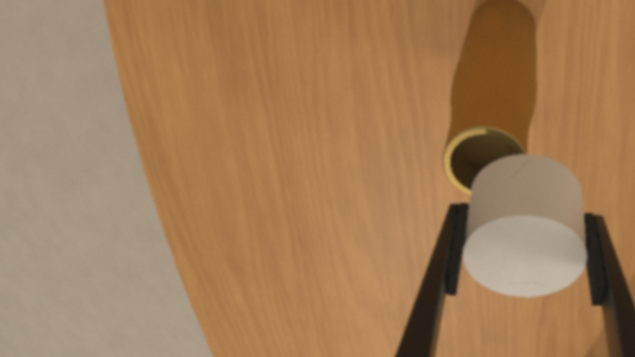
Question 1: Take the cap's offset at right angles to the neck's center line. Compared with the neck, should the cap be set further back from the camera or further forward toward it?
Further forward
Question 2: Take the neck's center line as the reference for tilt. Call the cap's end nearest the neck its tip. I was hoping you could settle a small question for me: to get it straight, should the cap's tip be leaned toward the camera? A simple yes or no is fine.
No
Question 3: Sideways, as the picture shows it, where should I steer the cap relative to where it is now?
Further left
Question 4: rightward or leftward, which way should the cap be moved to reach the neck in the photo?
leftward
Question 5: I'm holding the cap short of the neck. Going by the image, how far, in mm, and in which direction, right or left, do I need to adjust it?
12.5 mm, left
